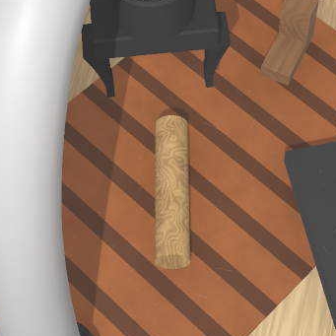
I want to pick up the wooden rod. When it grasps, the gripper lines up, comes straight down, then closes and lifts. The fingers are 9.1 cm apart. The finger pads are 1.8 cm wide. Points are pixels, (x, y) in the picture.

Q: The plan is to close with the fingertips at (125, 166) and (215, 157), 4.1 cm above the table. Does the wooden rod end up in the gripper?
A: No
